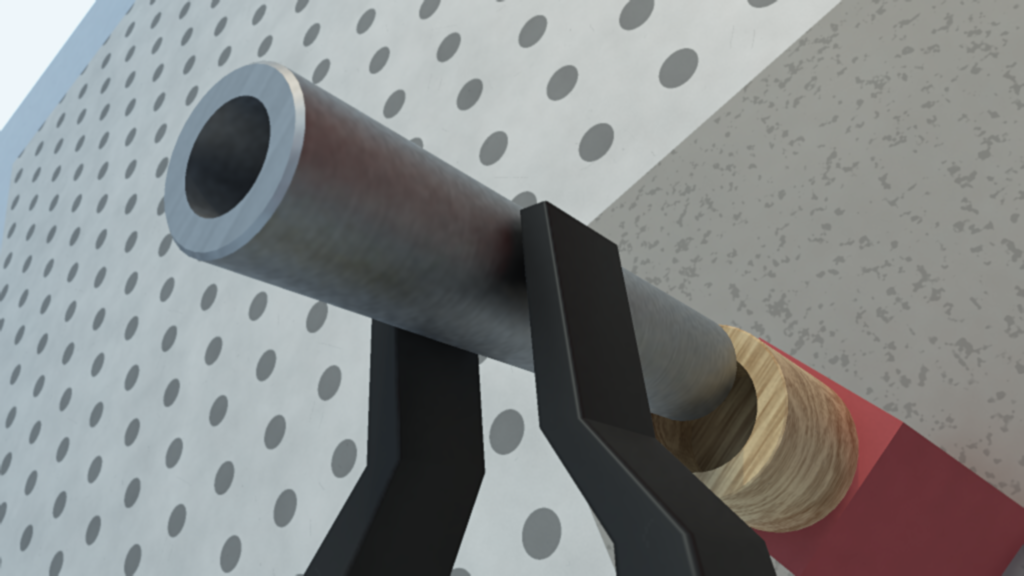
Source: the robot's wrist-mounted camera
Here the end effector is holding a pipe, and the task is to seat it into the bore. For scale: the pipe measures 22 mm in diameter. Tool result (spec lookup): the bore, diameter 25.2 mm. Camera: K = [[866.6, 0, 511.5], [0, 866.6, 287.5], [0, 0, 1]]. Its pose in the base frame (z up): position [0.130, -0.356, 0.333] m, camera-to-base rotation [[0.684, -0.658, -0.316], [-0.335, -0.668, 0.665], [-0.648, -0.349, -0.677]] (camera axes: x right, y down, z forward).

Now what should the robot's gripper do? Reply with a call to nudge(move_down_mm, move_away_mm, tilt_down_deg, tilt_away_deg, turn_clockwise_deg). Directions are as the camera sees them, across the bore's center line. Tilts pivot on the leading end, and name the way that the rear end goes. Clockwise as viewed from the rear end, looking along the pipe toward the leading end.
nudge(6.4, -5.3, -2, 8, 0)
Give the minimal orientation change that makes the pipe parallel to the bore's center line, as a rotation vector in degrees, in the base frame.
[-9, -2, 0]
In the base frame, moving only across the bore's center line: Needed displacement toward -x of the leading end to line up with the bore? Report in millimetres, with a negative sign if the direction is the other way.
3.5
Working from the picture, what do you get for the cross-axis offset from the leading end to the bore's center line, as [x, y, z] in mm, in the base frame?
[-3.5, -7.5, 0.0]
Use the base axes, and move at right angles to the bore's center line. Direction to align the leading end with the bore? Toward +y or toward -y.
-y
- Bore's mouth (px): (699, 410)
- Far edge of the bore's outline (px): (654, 385)
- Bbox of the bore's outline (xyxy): [646, 351, 757, 472]
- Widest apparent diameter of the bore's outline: 124 px
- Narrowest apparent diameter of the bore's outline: 107 px
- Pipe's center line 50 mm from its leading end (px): (553, 306)
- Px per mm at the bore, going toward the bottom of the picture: 4.9
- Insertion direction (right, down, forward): [0.65, 0.35, 0.68]
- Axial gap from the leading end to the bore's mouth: 4.0 mm
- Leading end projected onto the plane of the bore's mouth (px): (694, 372)
